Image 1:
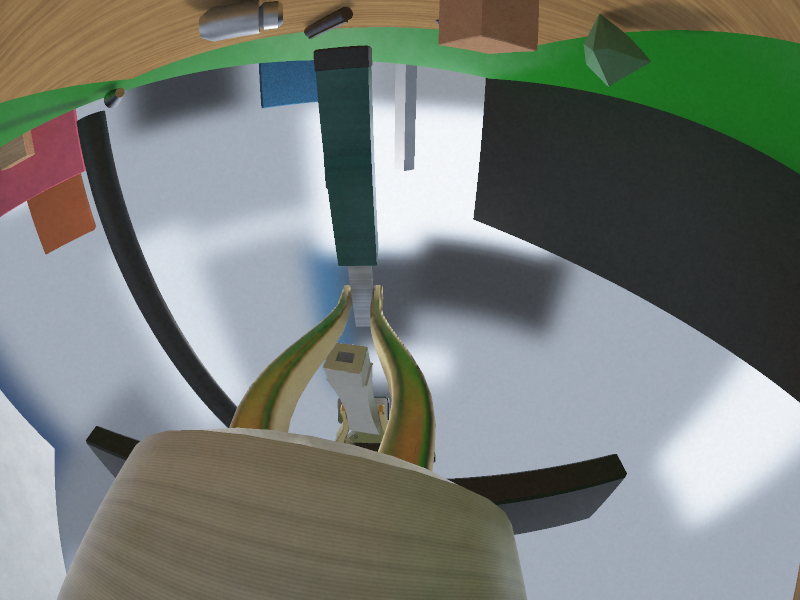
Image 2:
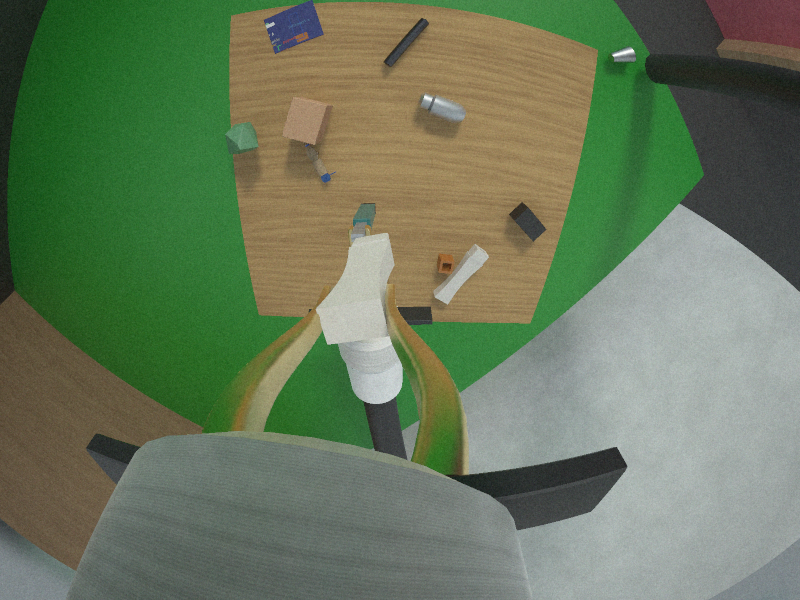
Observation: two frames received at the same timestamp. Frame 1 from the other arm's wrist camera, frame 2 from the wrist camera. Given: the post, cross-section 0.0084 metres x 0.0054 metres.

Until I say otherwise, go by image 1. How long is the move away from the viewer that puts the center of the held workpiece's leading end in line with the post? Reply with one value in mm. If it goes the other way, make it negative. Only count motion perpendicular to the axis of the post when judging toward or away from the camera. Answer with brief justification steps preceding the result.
Image 1: leading end at (345, 357), post at (366, 322)
Image 2: leading end at (374, 249), post at (357, 237)
Let g be the gap along the axis, d the offset away from image 1's camera, and s the offset to the right in image 1
s ≈ -12.3 mm
In image 1 it looks 16.6 mm out along the axis: 0.67 g - 0.74 d - 0.05 s = 16.6
In image 2 it looks 2.8 mm out along the axis: 0.29 g - 0.94 d + 0.17 s = 2.8
Solving: g = 27.5 mm, d = 3.3 mm
Answer: -3.3

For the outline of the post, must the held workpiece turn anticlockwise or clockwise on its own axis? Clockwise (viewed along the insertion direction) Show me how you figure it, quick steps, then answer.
Across its leading end, its midline runs from (327, 354) to (364, 359)
Matched to the post, that would run from (326, 357) to (364, 357)
So it's rolled about 9° anticlockwise
Answer: Clockwise

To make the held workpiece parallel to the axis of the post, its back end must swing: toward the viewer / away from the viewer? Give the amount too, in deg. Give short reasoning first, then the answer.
Leading end at (345, 357)
50 mm back along its center line: (358, 401)
If it were straight, that would be at (356, 402)
The difference has a component of 0.9 px away from the viewer
At about 1.37 px/mm, that's 0.9 / 1.37 = 0.7 mm
Its back end leans asin(0.7 / 50) = 1° that way, so its leading end points toward the viewer
Answer: 1° toward

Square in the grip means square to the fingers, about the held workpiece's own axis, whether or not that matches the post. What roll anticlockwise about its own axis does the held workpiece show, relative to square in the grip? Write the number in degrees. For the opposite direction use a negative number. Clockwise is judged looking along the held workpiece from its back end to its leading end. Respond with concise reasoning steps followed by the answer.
Across its leading end, its midline runs from (327, 354) to (364, 359)
Square in the fingers, that would run from (326, 357) to (364, 357)
So it's rolled about 9° anticlockwise
Answer: 9

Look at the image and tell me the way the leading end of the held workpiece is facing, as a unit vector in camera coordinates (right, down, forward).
[-0.03, -0.70, -0.71]

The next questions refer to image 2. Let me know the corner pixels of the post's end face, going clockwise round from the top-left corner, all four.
(350, 234), (363, 233), (363, 241), (351, 242)

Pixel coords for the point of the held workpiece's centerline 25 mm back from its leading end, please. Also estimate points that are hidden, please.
(369, 263)

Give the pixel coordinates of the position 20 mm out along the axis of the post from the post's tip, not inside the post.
(354, 246)

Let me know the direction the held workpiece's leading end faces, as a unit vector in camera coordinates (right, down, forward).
[0.01, -0.44, 0.90]

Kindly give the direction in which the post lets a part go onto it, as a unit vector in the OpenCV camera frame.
[-0.02, -0.46, 0.89]

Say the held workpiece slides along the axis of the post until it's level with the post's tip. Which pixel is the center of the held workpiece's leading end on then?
(376, 236)

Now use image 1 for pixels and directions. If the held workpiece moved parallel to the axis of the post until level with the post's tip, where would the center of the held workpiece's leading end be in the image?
(337, 320)

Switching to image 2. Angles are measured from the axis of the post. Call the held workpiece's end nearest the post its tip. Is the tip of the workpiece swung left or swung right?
It's swung right.

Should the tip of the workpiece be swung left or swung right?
It should be swung left.

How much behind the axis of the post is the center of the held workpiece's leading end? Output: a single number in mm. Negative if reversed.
-4.4

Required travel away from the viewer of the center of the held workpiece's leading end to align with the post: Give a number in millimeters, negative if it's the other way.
4.4
